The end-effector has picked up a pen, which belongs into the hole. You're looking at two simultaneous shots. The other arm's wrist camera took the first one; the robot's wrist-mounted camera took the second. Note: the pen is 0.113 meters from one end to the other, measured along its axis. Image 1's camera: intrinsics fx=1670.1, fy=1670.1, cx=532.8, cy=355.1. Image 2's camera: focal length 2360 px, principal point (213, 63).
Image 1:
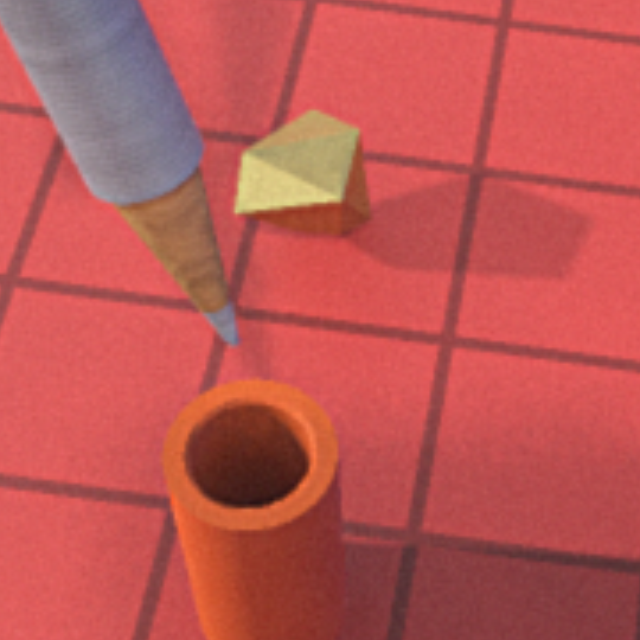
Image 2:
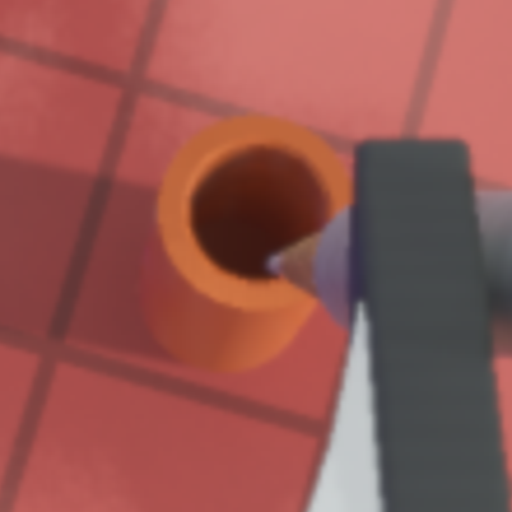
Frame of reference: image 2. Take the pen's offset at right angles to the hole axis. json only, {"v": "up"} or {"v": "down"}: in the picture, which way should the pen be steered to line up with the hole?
{"v": "up"}

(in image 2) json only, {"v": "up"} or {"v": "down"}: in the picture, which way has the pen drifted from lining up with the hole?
{"v": "down"}

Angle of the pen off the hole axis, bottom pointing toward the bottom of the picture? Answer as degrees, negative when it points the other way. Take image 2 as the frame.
-11

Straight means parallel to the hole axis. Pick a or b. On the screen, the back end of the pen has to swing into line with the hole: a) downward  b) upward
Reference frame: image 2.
b
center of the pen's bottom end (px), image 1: (234, 342)
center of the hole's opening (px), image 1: (250, 452)
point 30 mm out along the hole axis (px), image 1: (222, 268)
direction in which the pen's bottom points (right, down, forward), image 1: [0.20, 0.66, 0.72]
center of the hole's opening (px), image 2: (257, 211)
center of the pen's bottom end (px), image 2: (274, 264)
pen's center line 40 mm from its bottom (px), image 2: (487, 273)
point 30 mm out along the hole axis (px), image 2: (299, 120)
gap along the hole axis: 9.6 mm
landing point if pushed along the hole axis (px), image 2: (262, 287)
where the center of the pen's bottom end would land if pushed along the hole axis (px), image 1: (242, 396)
